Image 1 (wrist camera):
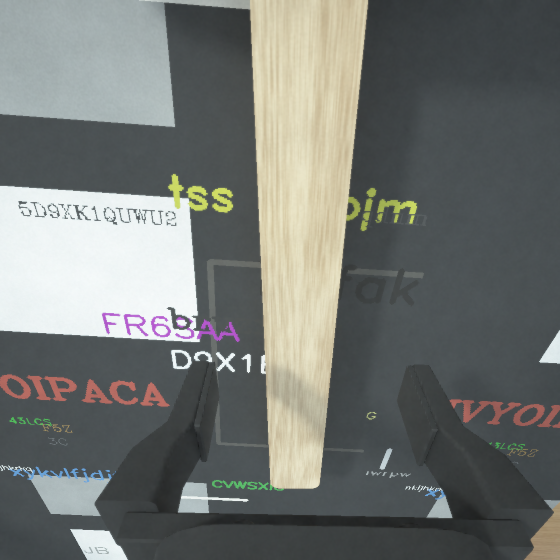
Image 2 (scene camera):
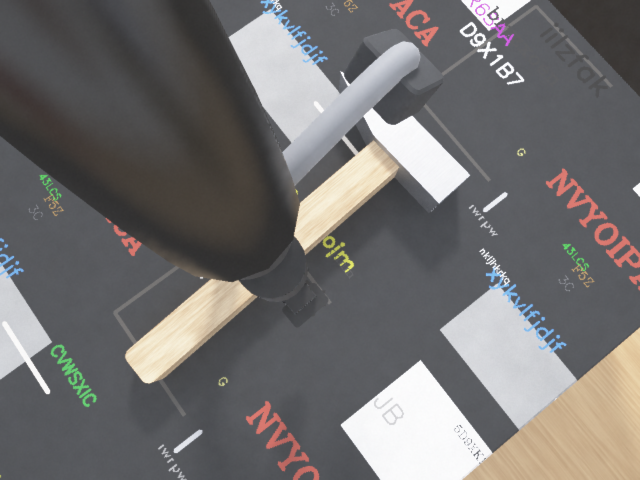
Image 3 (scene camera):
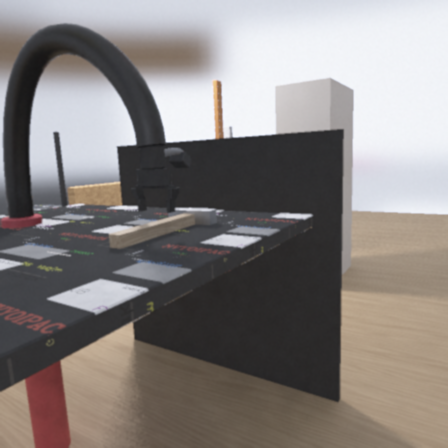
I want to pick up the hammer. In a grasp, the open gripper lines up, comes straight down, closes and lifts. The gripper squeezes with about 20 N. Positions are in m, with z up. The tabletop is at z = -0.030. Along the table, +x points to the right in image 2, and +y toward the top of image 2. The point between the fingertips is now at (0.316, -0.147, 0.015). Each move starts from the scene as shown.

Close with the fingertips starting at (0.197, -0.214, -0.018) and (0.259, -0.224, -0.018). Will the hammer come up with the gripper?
No.

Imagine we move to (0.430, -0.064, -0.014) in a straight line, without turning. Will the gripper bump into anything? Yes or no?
Yes

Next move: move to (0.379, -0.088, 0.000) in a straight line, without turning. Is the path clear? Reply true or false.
true
